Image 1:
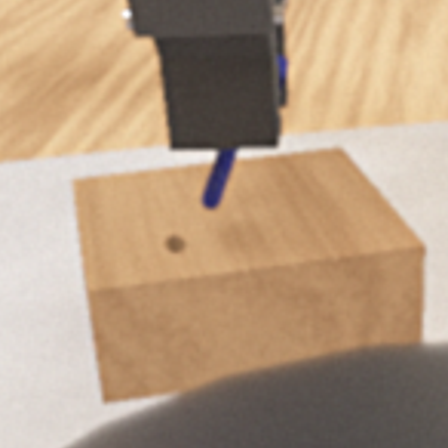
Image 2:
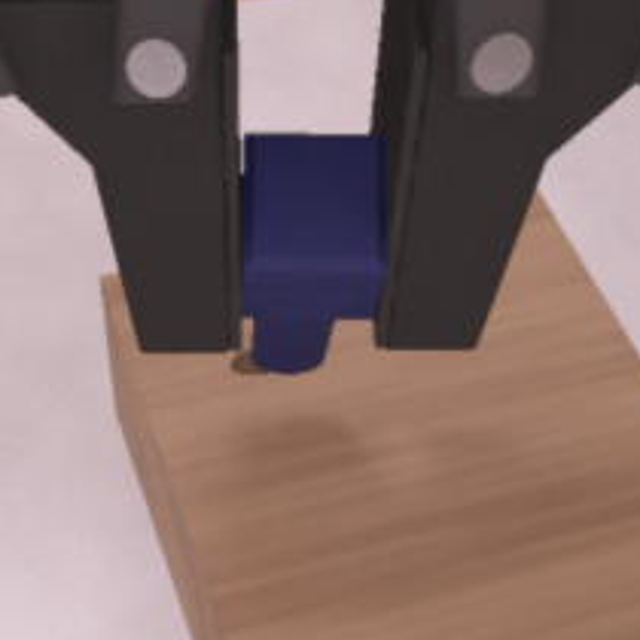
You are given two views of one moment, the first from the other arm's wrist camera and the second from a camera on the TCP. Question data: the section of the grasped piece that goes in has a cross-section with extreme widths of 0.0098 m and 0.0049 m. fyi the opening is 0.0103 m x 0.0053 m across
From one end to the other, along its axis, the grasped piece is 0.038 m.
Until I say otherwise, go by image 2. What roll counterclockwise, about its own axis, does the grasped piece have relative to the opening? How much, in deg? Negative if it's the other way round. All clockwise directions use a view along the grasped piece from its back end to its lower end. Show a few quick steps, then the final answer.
Across its lower end, its midline runs from (254, 357) to (320, 358)
Matched to the opening, that would run from (255, 367) to (319, 348)
So it's rolled about 17° clockwise
Final answer: -17

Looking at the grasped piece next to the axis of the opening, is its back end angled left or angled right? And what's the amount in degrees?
right, 2°

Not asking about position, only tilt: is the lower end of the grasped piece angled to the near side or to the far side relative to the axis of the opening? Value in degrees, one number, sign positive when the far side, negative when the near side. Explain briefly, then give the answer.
Lower end at (287, 357)
30 mm back along its center line: (308, 238)
If it were straight, that would be at (306, 149)
The difference has a component of 72.6 px to the near side
At about 6.75 px/mm, that's 72.6 / 6.75 = 10.8 mm
Its back end leans asin(10.8 / 30) = 21° that way, so its lower end points to the far side
Final answer: +21

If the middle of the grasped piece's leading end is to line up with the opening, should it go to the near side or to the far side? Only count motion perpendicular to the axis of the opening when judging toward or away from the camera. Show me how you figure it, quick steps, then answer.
Image 2: lower end at (287, 357), opening at (264, 359)
Image 1: lower end at (210, 202), opening at (174, 244)
Let g be the gap along the axis, d the offset away from image 2's camera, and s the offset to the right in image 2
s ≈ 3.1 mm
In image 2 it looks 0.4 mm out along the axis: 0.69 g + 0.72 d - 0.01 s = 0.4
In image 1 it looks 9.1 mm across the axis (right is positive): -0.96 d + 0.27 s = 9.1
Solving: g = 9.6 mm, d = -8.6 mm
Final answer: far side
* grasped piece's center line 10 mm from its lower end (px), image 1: (222, 164)
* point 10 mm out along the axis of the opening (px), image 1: (171, 205)
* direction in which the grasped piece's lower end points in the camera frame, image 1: [-0.30, 0.85, 0.44]
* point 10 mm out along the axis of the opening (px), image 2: (268, 305)
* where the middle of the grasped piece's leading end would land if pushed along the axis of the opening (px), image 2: (282, 408)
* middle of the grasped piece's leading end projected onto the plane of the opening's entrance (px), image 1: (212, 239)
